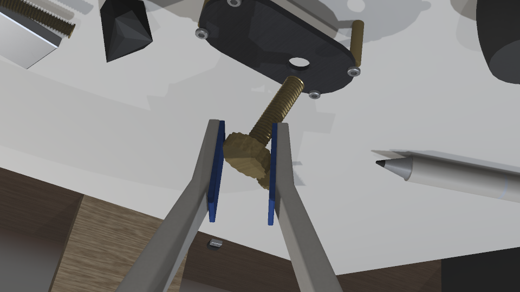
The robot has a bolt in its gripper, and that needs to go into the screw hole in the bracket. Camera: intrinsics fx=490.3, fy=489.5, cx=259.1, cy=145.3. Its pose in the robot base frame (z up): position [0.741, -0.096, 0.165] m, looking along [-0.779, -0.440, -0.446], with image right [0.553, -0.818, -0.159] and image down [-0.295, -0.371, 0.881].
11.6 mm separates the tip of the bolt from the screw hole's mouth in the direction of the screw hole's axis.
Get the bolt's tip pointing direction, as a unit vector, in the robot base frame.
[0.16, -0.32, -0.93]
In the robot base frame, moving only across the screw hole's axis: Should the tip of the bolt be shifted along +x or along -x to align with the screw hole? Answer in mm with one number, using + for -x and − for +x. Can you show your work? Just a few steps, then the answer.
Move right ≈ 0.1 mm, along [0.54, -0.84, 0.00]
Move farther from the camera ≈ 4.8 mm, along [-0.84, -0.54, 0.00]
x: 0.1 × 0.54 + 4.8 × -0.84 = -4.0 mm
Final answer: 4.0
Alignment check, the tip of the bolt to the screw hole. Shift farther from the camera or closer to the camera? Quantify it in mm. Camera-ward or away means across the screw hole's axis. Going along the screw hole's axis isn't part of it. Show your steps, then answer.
Tip at [295, 82], screw hole at [298, 65]
Gap along the axis ≈ 11.6 mm
Pushed straight in, it lands at [299, 58]
Its miss has a component of 7.2 px closer to the camera
Scale that way ≈ 1.49 px/mm
Offset = 7.2 / 1.49 = 4.8 mm
Final answer: farther, 4.8 mm
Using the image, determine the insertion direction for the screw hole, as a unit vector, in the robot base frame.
[0.00, 0.00, -1.00]
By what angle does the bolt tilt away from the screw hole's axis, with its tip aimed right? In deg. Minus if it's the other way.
21
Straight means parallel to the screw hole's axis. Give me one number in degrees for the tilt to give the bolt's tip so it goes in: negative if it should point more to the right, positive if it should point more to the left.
+21°
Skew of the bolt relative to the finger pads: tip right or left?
right
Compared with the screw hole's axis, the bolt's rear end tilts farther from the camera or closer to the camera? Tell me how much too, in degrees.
closer, 2°
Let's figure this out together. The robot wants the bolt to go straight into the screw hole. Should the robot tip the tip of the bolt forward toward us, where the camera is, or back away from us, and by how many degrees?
Forward toward us, 2 degrees.
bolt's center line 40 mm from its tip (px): [243, 160]
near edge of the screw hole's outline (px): [299, 59]
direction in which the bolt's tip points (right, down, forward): [0.50, -0.75, 0.43]
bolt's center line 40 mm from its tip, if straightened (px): [281, 174]
